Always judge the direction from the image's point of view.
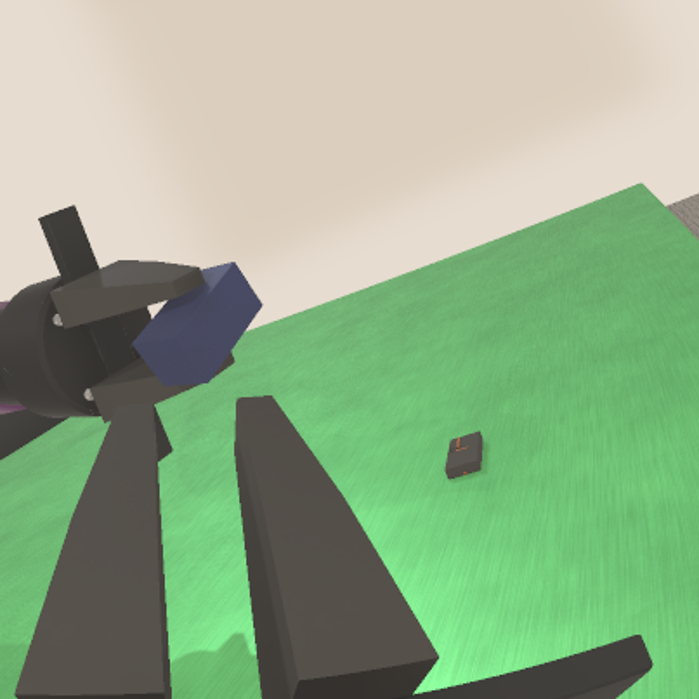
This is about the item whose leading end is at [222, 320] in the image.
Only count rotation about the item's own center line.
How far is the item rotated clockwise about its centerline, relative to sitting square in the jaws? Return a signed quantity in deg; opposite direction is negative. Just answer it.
-18.3
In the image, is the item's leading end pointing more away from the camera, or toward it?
toward
